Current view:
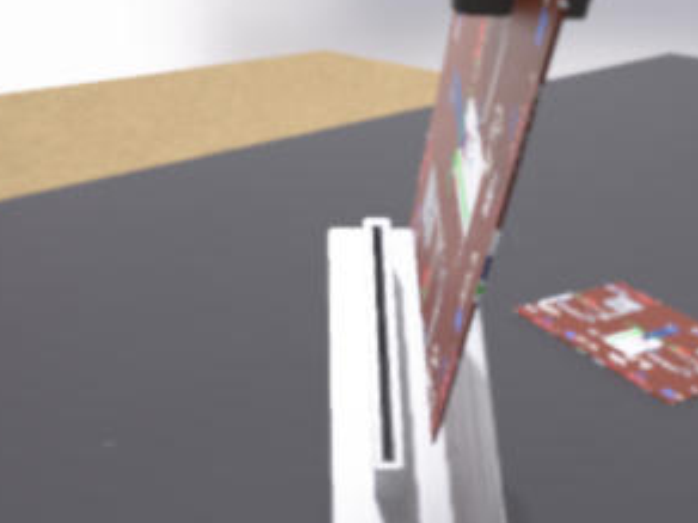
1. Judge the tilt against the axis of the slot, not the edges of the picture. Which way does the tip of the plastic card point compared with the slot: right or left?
Left

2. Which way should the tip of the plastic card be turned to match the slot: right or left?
Right

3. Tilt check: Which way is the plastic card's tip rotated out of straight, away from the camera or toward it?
The tip is rotated 5° toward the camera.

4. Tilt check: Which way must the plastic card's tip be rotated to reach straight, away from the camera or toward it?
The tip must be rotated 5° away from the camera.

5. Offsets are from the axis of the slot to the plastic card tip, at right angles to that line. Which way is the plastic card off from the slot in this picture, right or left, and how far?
Right, 7.5 mm

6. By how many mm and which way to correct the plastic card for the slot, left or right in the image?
7.5 mm left

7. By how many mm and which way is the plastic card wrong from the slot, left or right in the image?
7.5 mm right
